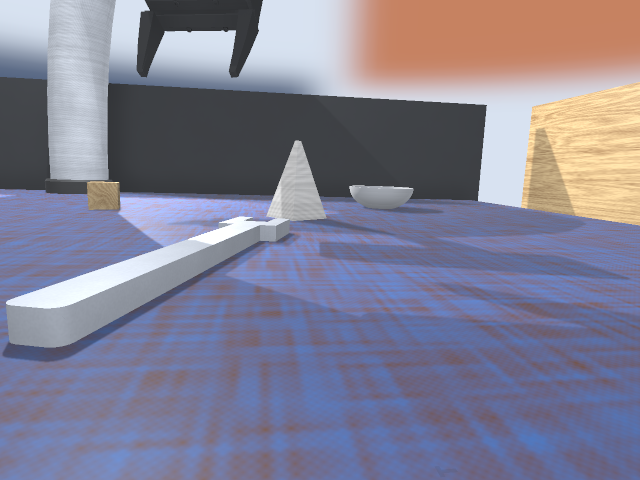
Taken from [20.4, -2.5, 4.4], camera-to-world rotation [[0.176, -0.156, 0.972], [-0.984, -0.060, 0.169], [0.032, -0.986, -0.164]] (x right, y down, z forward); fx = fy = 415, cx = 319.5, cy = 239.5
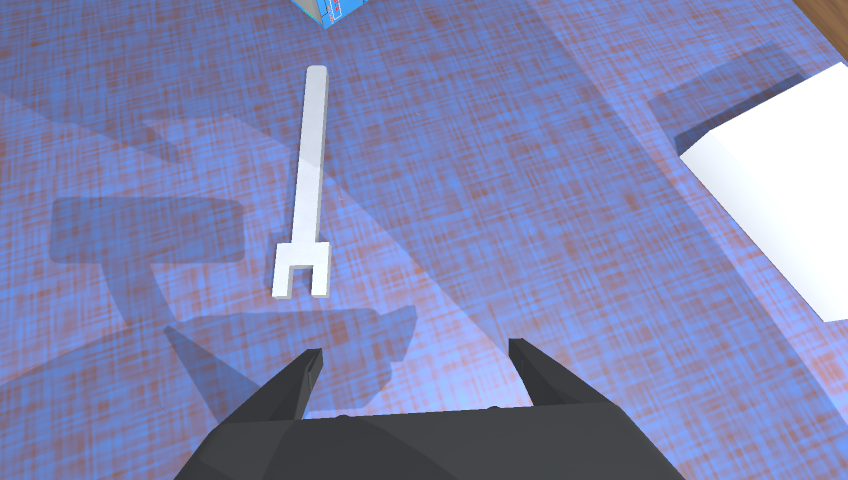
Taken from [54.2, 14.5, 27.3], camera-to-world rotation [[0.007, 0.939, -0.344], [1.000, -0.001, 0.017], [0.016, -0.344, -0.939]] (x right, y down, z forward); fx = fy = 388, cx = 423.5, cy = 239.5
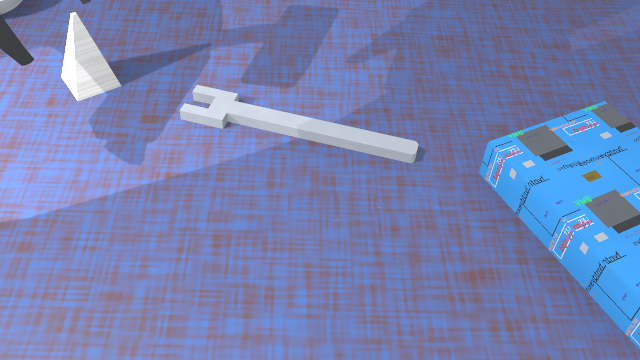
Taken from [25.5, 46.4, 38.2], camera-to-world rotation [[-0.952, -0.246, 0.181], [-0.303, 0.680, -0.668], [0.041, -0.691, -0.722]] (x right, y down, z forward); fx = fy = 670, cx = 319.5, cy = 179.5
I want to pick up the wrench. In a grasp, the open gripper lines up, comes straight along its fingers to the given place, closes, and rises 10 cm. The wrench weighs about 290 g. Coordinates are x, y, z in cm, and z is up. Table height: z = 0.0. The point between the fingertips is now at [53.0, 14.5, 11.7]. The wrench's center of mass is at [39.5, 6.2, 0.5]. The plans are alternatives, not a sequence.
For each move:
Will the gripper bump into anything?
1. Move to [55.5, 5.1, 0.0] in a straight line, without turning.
Yes.
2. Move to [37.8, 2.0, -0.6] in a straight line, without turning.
Yes.
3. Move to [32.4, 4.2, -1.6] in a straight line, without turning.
Yes.
